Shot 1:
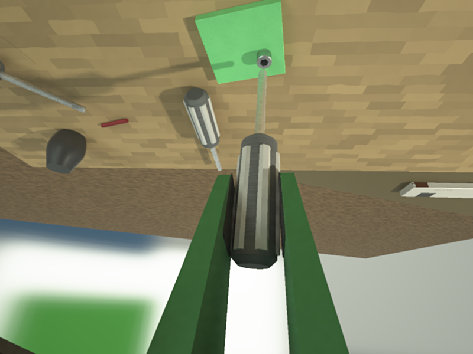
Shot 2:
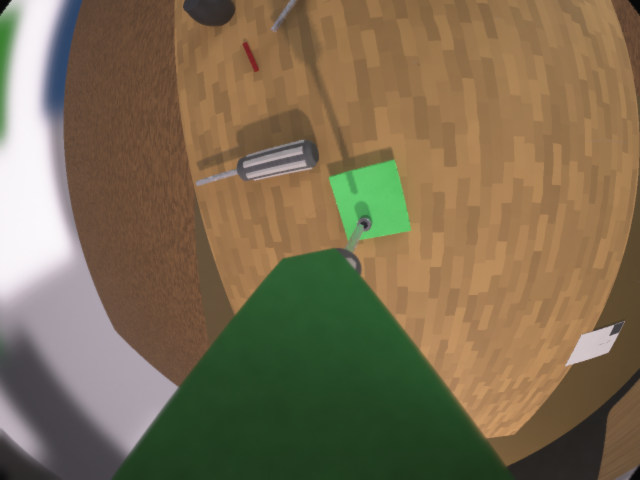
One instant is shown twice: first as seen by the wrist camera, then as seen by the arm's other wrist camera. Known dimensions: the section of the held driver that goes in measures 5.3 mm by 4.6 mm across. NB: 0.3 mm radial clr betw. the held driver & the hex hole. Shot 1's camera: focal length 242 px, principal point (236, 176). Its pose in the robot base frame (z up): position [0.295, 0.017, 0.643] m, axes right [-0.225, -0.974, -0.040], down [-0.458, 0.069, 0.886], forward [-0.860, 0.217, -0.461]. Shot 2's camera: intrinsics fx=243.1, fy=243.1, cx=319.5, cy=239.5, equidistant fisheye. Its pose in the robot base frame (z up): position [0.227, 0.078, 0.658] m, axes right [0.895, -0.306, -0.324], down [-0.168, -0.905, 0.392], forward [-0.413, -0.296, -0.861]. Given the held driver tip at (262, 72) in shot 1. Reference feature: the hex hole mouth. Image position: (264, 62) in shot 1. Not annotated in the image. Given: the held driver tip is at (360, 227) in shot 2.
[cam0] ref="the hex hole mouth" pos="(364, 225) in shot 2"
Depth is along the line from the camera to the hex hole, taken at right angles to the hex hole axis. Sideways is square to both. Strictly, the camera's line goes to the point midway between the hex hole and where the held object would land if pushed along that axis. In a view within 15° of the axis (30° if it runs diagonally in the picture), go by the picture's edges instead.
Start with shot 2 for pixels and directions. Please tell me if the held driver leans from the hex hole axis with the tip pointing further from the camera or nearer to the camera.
further

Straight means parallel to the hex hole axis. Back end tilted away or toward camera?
toward

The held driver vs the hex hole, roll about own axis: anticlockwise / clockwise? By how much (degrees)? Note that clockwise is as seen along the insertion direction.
Can't tell exactly from this view: probably between 27° clockwise and 4° anticlockwise. I'd look again from closer, or from another side.
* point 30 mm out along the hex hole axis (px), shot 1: (264, 95)
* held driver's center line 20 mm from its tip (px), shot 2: (355, 237)
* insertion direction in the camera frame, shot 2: [0.32, -0.39, 0.86]
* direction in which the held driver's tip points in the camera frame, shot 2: [0.30, -0.35, 0.89]
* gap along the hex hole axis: 7.3 mm
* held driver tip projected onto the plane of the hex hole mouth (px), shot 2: (362, 223)
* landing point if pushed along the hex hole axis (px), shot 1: (262, 64)
